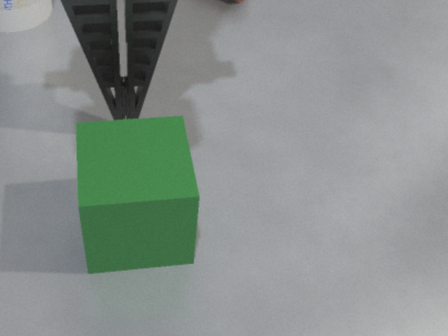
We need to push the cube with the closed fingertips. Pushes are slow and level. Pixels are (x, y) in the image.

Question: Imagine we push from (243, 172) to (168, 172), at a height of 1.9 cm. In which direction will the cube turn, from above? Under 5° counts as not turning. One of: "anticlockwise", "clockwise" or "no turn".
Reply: anticlockwise
